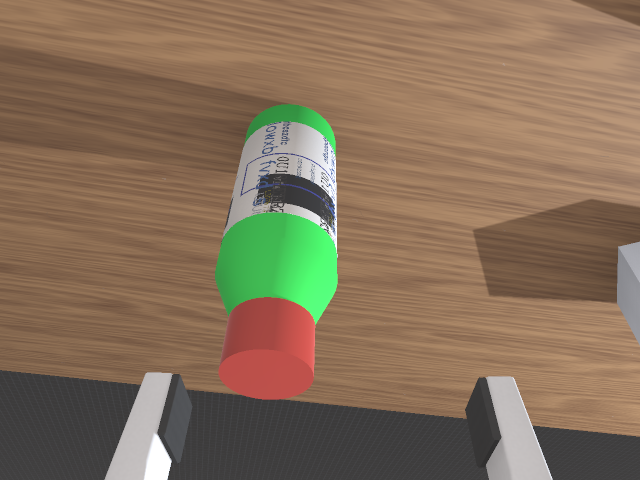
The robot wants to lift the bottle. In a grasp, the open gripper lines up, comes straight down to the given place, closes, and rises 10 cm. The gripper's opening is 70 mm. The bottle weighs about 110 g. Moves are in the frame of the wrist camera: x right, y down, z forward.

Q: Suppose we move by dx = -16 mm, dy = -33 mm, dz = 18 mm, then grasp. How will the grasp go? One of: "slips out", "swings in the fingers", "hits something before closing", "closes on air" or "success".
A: closes on air
